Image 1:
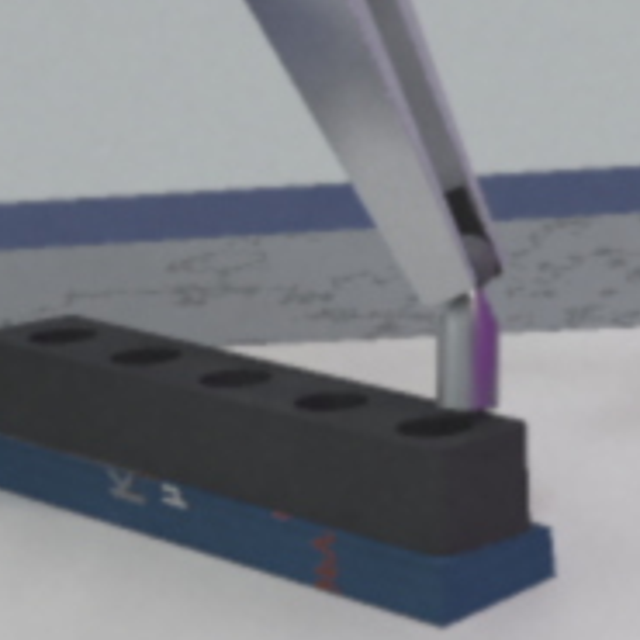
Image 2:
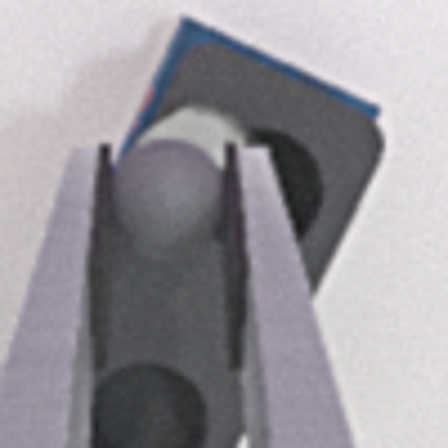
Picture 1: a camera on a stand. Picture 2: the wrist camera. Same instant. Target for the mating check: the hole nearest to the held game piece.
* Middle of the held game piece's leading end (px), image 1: (467, 407)
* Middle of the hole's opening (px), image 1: (434, 426)
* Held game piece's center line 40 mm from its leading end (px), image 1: (468, 254)
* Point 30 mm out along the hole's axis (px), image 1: (429, 313)
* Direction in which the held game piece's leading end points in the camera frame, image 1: [-0.02, 1.00, 0.07]
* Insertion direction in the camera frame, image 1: [0.00, 0.98, 0.22]
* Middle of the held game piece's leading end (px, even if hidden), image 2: (206, 157)
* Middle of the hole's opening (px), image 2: (259, 192)
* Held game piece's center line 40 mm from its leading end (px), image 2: (164, 201)
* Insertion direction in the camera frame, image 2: [0.03, -0.06, 1.00]
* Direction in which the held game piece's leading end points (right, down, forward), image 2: [0.18, -0.07, 0.98]
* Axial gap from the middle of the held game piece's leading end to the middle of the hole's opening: 0.003 m
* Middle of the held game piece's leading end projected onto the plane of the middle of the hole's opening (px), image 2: (205, 155)
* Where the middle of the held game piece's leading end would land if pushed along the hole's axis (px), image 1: (468, 419)

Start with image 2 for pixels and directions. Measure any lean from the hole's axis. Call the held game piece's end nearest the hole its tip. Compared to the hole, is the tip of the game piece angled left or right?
Right.

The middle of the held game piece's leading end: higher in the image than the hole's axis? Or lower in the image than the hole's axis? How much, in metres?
Higher, 0.006 m

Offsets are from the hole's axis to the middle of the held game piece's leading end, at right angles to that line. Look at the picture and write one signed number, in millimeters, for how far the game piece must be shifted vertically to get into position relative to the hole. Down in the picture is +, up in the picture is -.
+6 mm

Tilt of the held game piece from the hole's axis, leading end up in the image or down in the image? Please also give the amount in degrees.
Up, 1°

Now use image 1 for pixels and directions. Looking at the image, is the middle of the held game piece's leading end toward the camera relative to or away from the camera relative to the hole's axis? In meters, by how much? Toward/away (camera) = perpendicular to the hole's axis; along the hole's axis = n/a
Away, 0.005 m

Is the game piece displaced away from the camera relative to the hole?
Yes
